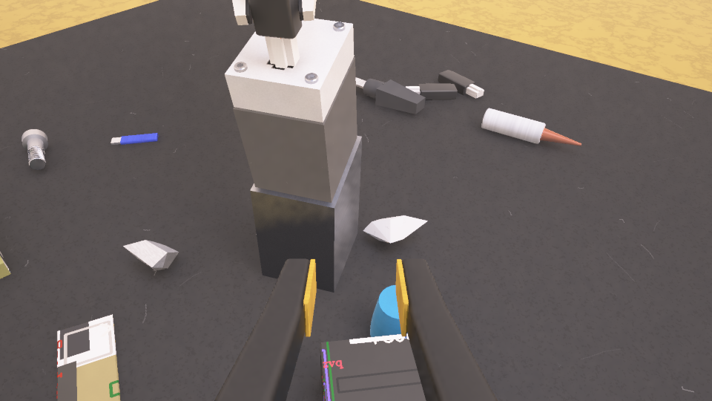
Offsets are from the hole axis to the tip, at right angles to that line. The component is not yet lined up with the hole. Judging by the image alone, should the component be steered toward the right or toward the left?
Toward the left
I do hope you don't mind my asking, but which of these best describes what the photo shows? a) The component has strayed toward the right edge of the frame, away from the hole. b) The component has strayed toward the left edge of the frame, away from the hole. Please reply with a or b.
a
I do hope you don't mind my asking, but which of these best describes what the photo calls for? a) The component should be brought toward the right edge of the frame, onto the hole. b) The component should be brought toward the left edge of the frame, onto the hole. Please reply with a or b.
b
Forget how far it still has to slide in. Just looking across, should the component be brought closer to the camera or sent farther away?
farther away
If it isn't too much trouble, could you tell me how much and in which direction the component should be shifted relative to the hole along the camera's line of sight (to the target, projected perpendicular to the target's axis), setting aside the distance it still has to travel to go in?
2 mm away from the camera
